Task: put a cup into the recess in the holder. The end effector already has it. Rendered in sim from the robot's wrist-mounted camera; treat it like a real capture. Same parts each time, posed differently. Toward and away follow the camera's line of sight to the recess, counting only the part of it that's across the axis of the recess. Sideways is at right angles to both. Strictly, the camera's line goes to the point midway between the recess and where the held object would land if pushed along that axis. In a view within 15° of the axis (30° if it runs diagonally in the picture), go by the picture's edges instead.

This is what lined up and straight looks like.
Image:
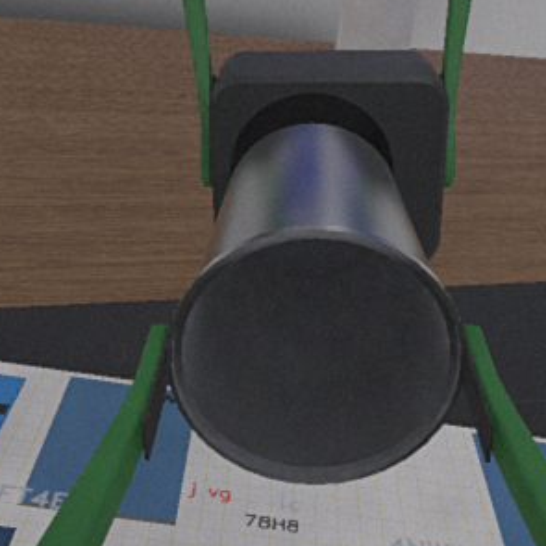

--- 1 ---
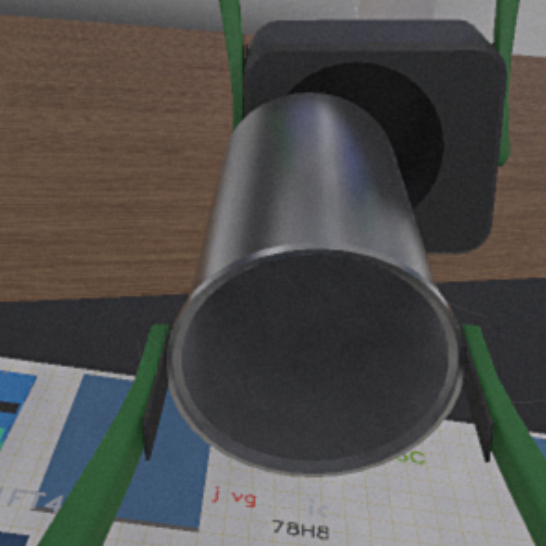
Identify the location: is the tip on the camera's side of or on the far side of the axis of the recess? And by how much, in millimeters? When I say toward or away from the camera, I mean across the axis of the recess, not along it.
far side, 2.0 mm
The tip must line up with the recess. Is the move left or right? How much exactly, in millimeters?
right, 12.0 mm
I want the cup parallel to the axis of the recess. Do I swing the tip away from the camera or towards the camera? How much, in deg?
away, 8°
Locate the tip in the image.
(308, 173)
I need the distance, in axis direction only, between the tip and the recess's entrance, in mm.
8.4 mm

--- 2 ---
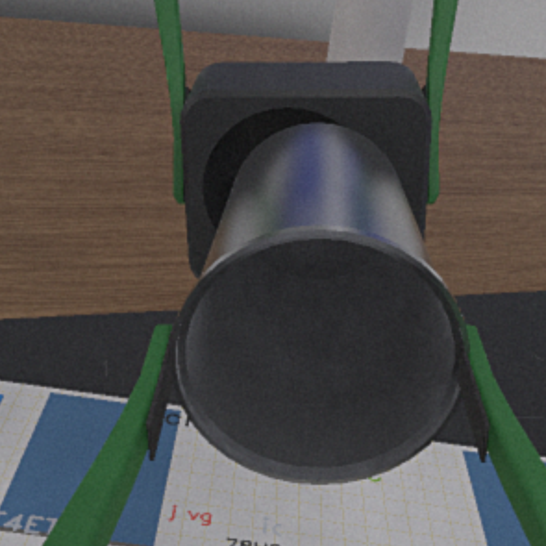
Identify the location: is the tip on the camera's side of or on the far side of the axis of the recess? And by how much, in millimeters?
camera's side, 0.8 mm
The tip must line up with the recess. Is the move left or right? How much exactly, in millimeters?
left, 7.5 mm
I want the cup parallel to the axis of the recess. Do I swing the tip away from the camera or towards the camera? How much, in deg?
0°
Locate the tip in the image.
(316, 205)
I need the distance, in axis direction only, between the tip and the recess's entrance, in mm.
11.8 mm

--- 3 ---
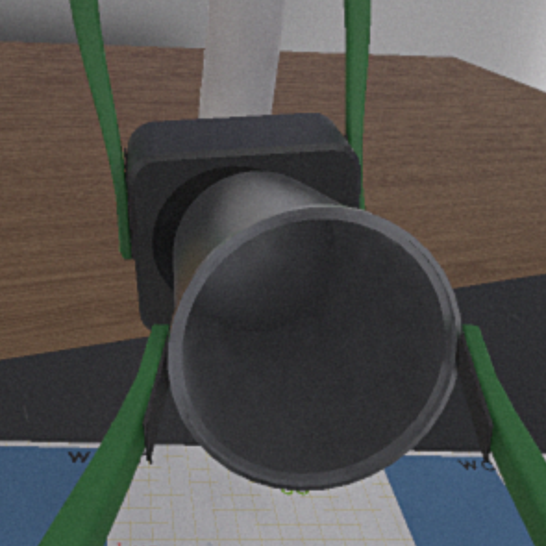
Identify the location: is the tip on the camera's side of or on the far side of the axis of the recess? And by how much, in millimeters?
camera's side, 5.7 mm
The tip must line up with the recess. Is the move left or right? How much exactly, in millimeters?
left, 5.4 mm
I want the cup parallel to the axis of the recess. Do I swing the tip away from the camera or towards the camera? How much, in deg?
towards, 11°
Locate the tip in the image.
(257, 254)
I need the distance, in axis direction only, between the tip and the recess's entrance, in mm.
23.7 mm

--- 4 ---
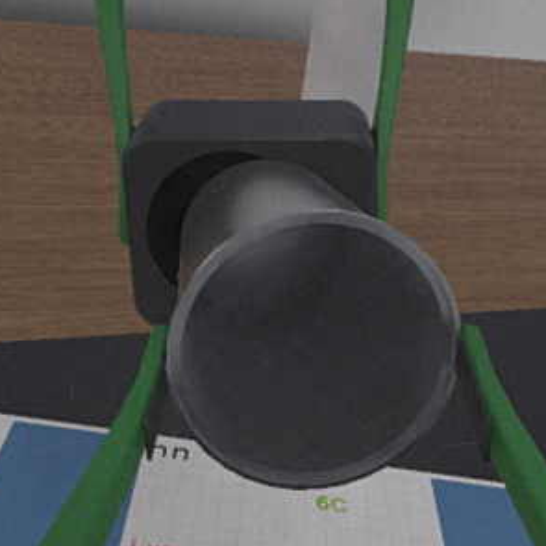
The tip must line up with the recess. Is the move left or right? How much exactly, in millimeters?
left, 8.7 mm
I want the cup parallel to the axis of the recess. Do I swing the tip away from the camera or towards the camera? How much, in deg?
towards, 10°
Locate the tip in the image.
(265, 242)
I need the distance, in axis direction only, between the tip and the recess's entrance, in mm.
5.2 mm

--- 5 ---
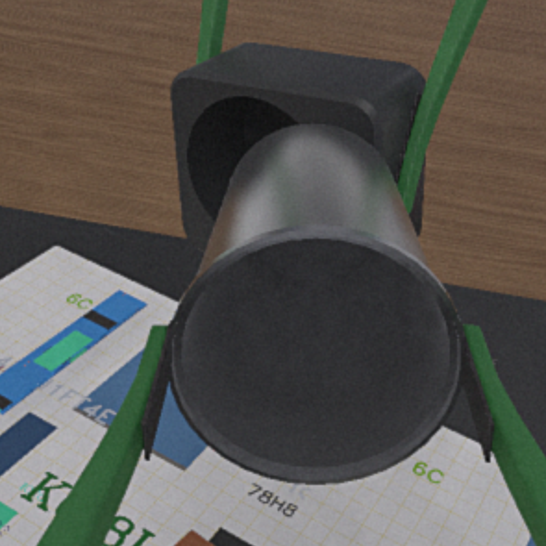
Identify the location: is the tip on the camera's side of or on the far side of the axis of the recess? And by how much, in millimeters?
camera's side, 18.3 mm
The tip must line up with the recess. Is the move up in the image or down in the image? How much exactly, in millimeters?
up, 15.3 mm
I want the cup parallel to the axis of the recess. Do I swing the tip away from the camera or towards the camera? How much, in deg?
towards, 25°
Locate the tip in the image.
(311, 205)
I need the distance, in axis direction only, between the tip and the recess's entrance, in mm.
10.7 mm
